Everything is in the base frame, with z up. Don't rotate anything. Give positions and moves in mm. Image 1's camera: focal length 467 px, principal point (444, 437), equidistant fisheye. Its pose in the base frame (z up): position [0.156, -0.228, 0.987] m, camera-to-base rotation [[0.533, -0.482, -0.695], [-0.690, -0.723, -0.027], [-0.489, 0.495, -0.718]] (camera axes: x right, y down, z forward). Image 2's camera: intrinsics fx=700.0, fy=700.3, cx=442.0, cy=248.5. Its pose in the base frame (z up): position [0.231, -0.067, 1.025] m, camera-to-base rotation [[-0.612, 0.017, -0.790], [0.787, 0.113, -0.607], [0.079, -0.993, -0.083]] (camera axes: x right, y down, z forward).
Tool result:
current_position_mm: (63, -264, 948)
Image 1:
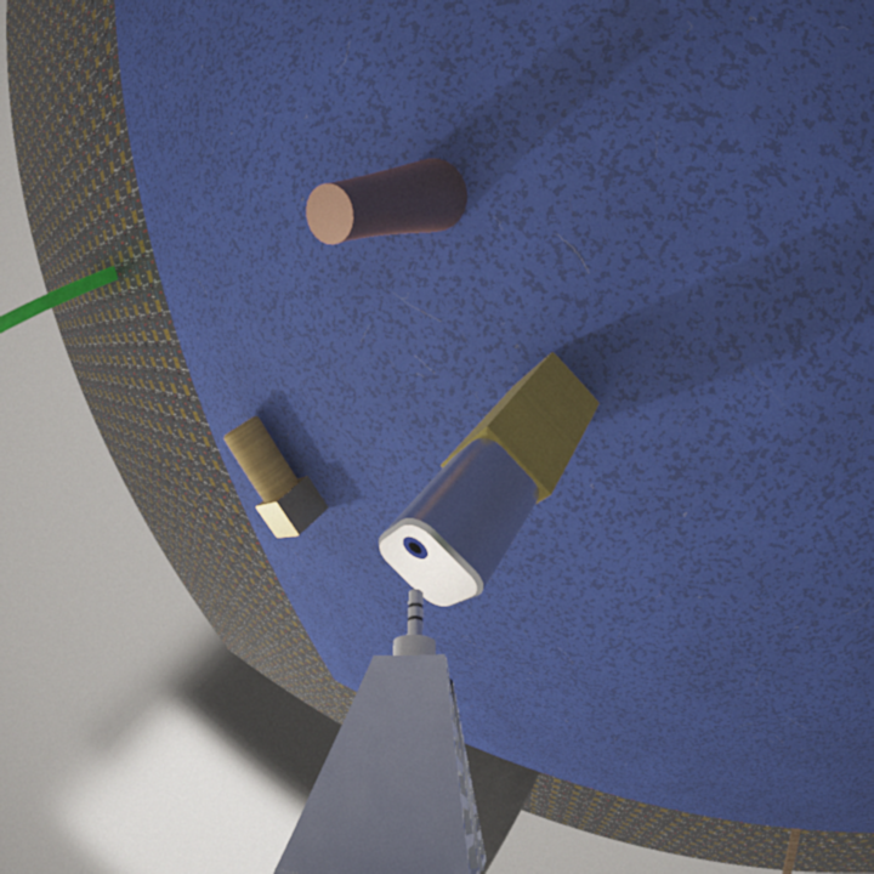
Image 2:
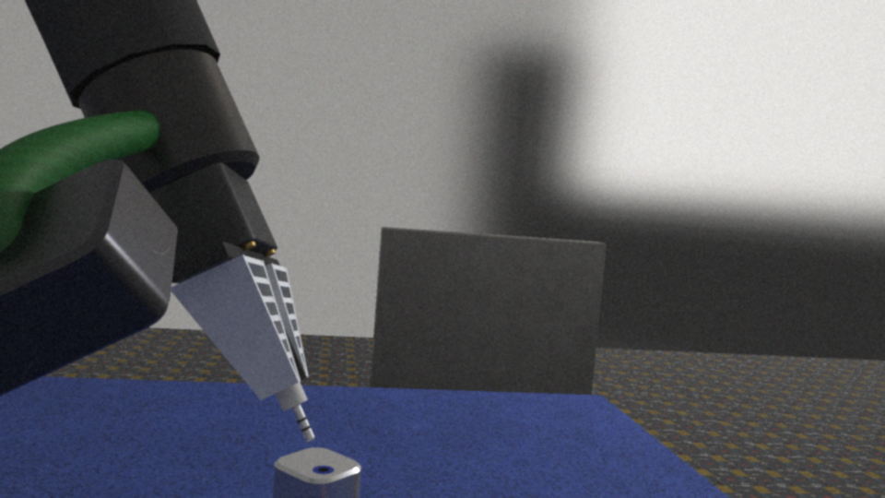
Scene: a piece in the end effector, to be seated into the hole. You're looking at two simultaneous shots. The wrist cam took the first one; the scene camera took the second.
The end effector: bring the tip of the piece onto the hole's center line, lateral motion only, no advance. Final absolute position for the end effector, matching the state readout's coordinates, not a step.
(62, -257, 948)

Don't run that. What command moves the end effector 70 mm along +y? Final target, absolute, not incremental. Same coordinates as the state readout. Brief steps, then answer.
Now at (63, -264, 948)
Move by (0, 70, 0)
x: 63 + 0 = 63
y: -264 + 70 = -194
z: 948 + 0 = 948
Final answer: (63, -194, 948)
